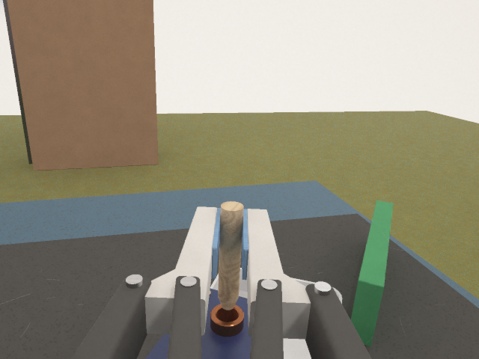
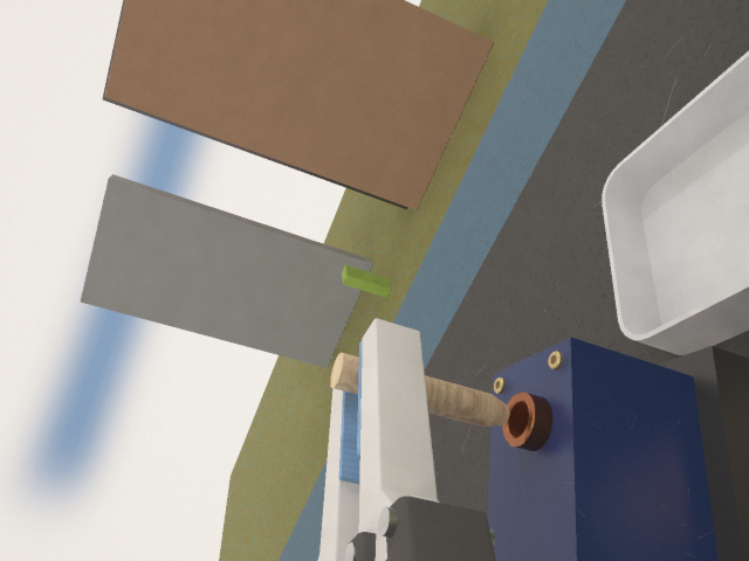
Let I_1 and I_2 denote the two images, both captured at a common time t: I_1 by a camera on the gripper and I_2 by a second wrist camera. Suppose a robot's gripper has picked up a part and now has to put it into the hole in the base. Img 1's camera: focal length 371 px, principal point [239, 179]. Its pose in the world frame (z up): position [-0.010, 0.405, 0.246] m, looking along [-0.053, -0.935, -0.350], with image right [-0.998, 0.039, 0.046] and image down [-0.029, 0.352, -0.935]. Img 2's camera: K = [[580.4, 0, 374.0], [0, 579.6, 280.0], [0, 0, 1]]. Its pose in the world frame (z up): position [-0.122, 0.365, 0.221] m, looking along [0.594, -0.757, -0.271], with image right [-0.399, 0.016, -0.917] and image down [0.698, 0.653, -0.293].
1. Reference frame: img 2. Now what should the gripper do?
It's lined up and straight, so slide it straight in.
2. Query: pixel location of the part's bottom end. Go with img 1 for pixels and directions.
[227, 305]
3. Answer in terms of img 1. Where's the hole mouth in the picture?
[227, 313]
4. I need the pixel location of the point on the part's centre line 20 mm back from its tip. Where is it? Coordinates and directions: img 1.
[229, 268]
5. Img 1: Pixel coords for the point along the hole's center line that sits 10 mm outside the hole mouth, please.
[228, 295]
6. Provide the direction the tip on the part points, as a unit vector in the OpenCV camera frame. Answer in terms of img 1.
[-0.05, 0.94, 0.35]
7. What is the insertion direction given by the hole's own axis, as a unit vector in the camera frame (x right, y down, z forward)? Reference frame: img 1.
[-0.05, 0.94, 0.35]
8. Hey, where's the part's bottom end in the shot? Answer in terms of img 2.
[504, 414]
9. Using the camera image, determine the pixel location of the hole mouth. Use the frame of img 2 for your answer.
[517, 418]
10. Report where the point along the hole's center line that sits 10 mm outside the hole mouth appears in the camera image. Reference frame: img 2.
[486, 410]
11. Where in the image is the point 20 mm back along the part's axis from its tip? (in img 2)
[439, 397]
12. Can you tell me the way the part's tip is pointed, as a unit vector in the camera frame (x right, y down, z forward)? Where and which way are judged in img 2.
[0.92, 0.29, 0.27]
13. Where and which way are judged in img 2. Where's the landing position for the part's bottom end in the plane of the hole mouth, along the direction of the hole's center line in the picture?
[517, 418]
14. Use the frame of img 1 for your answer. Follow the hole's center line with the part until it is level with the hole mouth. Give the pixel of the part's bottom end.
[227, 313]
